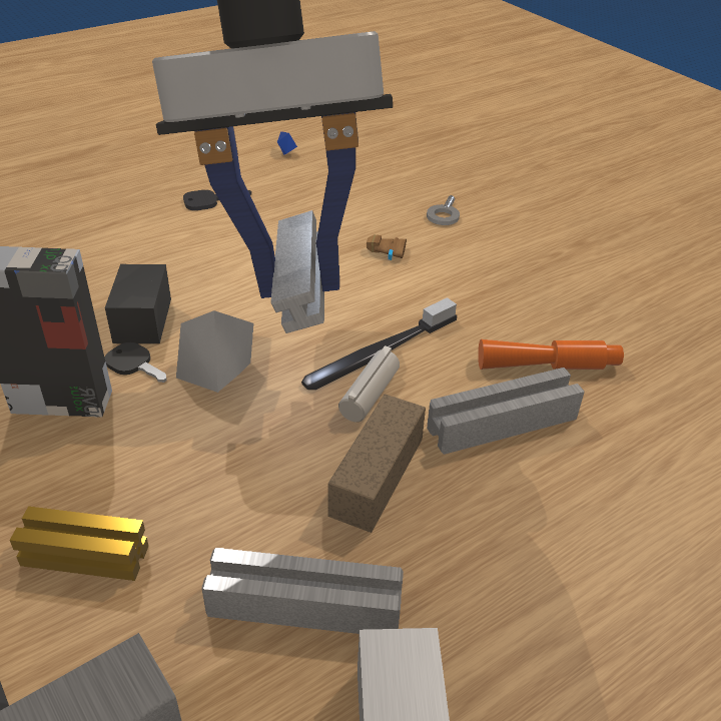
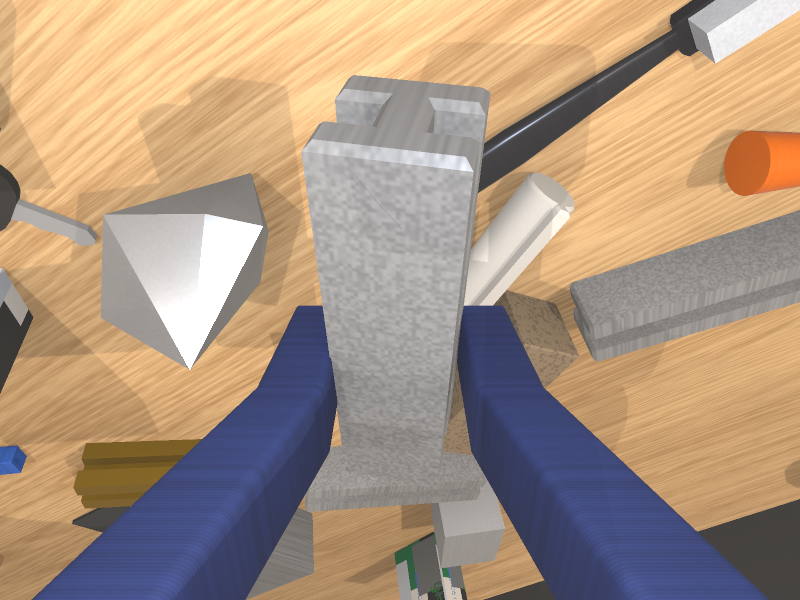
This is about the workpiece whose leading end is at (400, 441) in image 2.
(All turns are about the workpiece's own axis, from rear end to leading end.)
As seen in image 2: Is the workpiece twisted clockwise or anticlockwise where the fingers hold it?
clockwise

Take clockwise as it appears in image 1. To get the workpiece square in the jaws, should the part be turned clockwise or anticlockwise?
clockwise

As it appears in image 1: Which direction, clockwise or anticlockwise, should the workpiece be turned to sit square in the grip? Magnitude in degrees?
clockwise, 12.0°

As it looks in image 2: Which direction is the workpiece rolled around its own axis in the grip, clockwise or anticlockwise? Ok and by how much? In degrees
clockwise, 12.0°
